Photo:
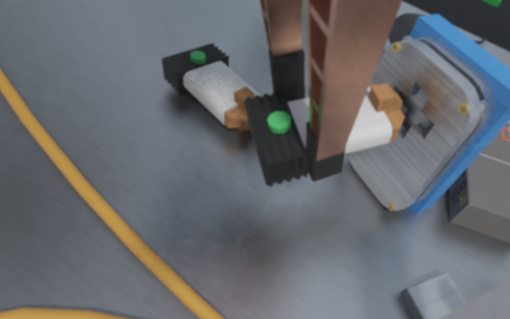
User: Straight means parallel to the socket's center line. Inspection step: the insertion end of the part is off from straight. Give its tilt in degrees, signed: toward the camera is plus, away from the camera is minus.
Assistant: 18°
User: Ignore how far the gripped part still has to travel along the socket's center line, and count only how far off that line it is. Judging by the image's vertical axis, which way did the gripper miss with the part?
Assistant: Up
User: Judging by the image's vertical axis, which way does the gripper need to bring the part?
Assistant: Down
